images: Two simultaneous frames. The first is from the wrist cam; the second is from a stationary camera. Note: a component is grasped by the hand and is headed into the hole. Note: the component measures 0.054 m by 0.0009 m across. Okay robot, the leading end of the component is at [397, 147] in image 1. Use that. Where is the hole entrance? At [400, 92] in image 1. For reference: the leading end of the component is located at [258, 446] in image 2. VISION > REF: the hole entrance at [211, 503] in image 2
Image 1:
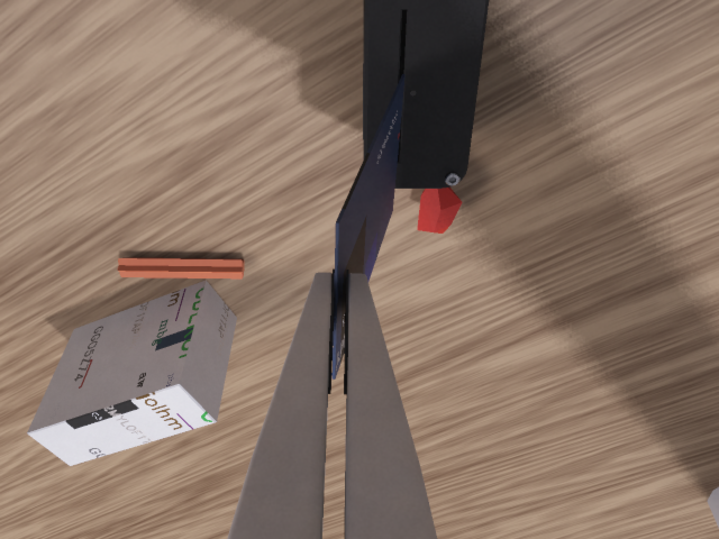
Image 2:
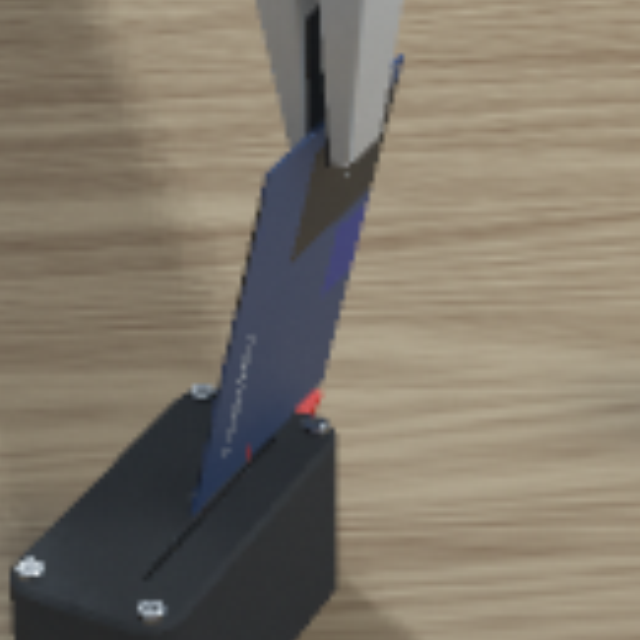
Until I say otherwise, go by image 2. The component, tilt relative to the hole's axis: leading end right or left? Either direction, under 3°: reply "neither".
Left
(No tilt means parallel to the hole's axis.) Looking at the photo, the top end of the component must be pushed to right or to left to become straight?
left
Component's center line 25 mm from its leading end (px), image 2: [280, 354]
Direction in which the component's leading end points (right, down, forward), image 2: [-0.12, 0.83, 0.54]
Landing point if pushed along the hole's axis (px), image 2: [258, 454]
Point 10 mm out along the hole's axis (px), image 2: [210, 462]
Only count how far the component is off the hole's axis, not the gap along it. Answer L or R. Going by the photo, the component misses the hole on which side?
R
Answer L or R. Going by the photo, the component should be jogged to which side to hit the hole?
L
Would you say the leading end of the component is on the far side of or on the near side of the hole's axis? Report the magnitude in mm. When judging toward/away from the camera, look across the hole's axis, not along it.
17 mm to the far side
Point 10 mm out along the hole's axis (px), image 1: [402, 106]
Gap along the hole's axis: 2 mm
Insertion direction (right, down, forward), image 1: [0.00, -0.65, 0.76]
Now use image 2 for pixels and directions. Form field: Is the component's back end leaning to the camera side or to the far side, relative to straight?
The back end leans 7.8° to the camera side.
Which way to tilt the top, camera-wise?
Away from the camera.
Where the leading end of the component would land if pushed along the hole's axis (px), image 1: [397, 144]
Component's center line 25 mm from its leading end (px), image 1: [383, 184]
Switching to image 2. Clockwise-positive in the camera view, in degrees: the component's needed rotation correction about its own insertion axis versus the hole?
-2.1°
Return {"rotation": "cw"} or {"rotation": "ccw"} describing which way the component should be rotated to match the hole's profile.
{"rotation": "ccw"}
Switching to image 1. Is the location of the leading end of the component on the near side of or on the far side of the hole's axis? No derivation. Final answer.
Far side
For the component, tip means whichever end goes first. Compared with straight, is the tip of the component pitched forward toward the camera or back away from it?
The tip is pitched back away from the camera.
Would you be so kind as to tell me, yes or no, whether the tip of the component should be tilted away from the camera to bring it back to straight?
No
